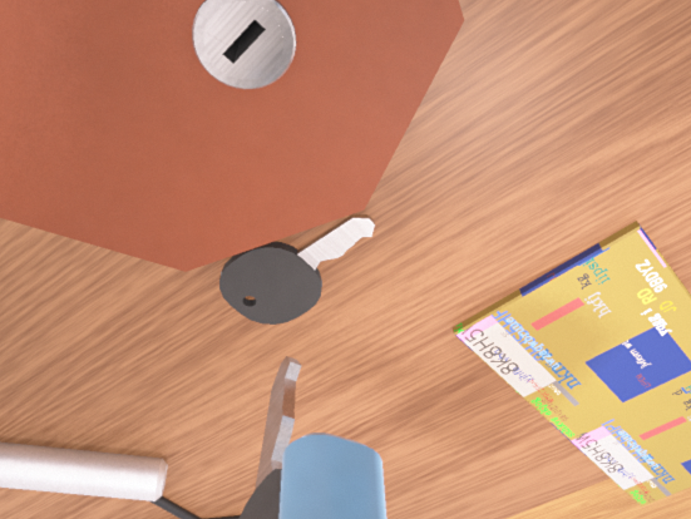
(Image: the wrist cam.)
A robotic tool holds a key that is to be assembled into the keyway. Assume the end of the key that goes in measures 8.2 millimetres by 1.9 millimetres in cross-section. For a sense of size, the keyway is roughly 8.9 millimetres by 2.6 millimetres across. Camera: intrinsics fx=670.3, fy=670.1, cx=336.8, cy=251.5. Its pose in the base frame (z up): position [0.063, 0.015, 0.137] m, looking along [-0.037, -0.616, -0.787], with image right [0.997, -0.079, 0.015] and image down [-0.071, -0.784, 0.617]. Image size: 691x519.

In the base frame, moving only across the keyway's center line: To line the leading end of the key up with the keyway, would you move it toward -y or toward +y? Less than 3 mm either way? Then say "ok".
+y

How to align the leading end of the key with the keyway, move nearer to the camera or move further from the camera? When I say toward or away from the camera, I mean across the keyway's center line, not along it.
nearer

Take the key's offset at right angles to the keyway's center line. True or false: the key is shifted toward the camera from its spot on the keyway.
False

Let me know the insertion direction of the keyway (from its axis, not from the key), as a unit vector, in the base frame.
[0.00, 0.00, -1.00]

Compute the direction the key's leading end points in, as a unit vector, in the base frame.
[0.08, 0.06, -0.99]

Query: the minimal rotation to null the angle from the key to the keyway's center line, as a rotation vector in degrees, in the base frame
[-4, 5, 0]

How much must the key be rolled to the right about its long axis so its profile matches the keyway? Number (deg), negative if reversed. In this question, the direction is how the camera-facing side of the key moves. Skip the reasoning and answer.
19

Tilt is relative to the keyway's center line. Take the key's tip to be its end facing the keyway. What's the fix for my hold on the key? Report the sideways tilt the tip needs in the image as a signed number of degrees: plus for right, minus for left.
-4°

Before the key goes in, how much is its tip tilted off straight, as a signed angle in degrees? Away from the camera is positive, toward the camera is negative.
-5°

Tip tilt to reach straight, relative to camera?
5° away from the camera.
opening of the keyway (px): [243, 41]
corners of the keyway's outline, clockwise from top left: [254, 18], [266, 29], [233, 63], [222, 54]
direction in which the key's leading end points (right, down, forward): [0.06, -0.67, 0.74]
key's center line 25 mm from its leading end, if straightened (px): [280, 501]
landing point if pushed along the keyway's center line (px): [297, 214]
